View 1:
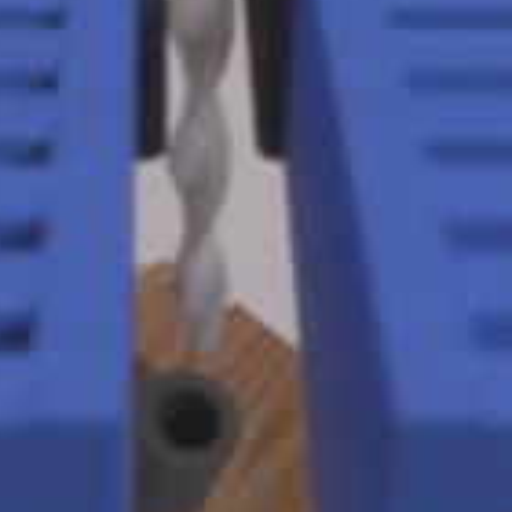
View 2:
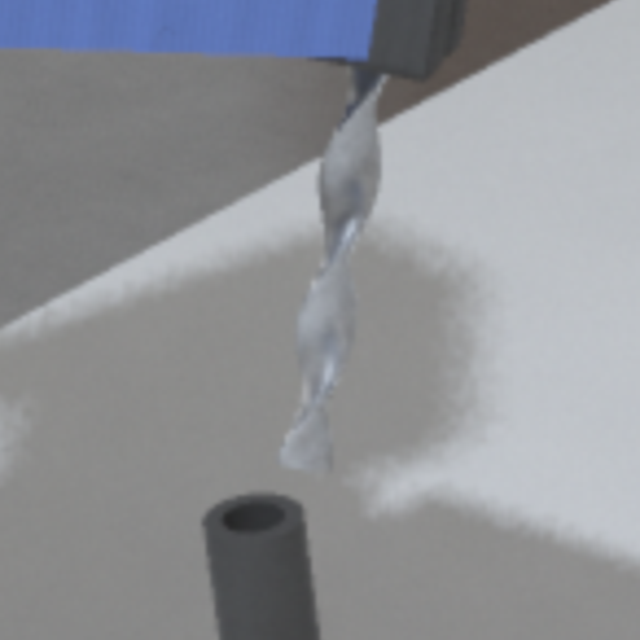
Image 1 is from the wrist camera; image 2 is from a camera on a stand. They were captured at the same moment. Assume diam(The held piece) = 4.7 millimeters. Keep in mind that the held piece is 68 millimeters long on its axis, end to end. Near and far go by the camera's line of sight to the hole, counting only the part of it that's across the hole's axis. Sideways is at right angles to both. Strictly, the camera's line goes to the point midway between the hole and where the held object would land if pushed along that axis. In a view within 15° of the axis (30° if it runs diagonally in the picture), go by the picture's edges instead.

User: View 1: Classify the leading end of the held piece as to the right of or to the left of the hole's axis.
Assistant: left
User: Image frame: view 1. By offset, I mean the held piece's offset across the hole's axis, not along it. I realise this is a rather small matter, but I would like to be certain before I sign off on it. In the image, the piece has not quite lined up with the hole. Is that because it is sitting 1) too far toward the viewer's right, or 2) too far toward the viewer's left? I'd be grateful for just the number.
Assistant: 2
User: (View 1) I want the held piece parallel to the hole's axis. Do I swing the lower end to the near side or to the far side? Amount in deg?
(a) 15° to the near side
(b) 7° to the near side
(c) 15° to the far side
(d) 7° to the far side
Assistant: d
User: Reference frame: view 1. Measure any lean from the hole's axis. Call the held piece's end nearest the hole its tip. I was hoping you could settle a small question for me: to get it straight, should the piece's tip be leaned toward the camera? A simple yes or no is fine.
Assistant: No
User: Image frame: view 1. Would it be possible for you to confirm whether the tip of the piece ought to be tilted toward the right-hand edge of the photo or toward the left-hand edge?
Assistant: It ought to be tilted toward the left-hand edge.
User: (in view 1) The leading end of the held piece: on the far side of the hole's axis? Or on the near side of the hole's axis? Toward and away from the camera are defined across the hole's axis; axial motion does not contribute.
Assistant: far side
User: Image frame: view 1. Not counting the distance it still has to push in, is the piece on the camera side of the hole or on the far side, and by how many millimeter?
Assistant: On the far side, 3.9 mm.
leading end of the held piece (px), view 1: (195, 335)
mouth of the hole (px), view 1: (188, 419)
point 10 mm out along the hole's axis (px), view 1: (225, 347)
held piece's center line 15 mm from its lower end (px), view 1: (197, 176)
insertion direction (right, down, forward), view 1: [-0.24, 0.72, 0.65]
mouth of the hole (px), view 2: (253, 517)
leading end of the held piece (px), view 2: (304, 467)
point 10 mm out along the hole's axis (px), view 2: (238, 403)
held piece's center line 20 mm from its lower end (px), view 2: (343, 217)
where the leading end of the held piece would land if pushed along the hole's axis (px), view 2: (309, 513)
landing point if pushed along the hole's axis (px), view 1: (181, 364)
